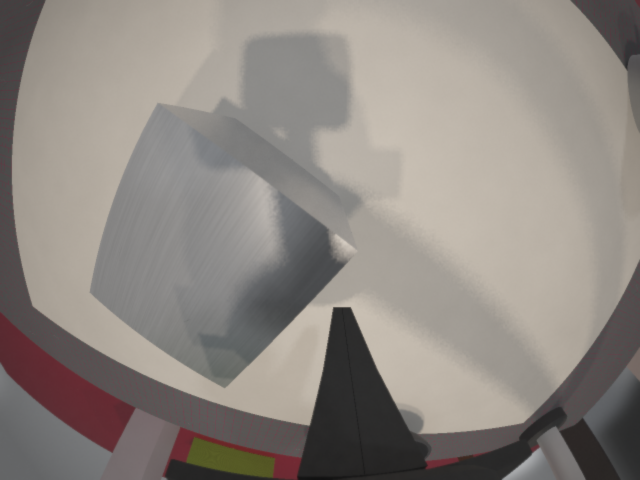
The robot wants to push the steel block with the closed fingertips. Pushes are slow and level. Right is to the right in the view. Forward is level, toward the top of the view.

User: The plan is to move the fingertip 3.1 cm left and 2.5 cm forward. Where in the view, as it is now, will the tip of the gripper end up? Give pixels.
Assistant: [265, 269]

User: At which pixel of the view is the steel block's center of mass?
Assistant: [222, 237]

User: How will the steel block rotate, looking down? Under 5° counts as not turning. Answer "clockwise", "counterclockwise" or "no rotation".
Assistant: no rotation

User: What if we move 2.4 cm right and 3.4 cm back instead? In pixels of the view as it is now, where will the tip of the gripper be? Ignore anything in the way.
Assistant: [383, 368]

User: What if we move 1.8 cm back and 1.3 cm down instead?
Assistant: [337, 331]
